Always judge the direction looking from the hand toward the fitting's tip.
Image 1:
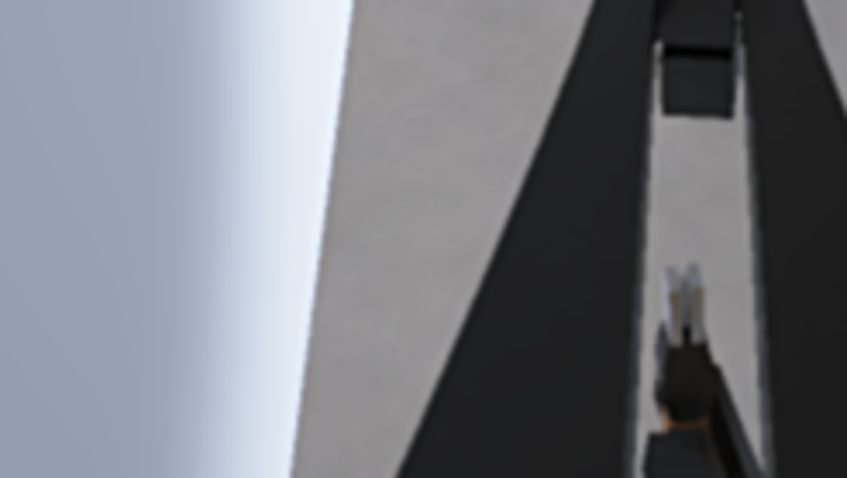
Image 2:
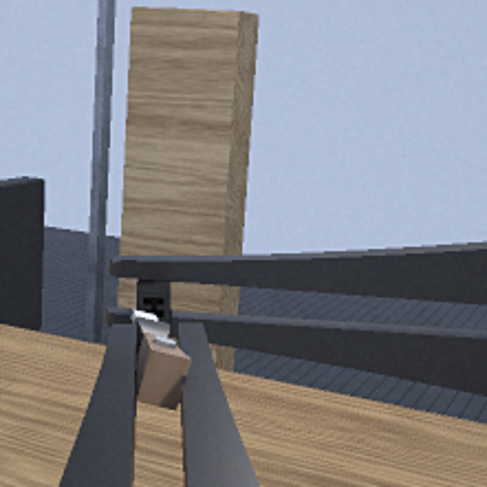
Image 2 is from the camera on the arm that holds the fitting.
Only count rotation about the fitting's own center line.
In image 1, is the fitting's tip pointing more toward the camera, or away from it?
toward
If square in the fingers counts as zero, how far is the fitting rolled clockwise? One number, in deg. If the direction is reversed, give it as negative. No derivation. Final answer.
16
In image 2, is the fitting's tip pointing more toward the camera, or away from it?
away
